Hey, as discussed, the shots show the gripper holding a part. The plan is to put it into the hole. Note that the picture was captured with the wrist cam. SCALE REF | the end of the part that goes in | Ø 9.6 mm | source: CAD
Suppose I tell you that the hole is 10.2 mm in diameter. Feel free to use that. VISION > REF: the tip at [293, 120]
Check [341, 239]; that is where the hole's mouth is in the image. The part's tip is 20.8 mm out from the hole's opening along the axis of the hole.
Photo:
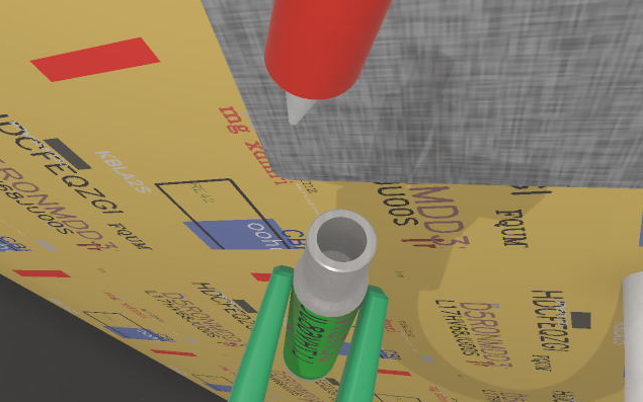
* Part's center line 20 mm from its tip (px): [313, 56]
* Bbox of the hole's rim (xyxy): [316, 217, 366, 262]
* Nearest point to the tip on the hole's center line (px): [354, 192]
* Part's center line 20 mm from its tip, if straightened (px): [299, 51]
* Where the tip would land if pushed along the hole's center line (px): [289, 174]
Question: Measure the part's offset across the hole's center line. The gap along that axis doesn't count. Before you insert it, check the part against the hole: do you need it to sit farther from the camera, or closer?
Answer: Closer
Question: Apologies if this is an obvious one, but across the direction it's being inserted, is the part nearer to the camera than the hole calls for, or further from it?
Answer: further
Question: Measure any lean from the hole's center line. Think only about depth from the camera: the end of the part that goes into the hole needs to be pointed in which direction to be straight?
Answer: Toward the camera
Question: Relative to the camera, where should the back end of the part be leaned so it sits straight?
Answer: Away from the camera
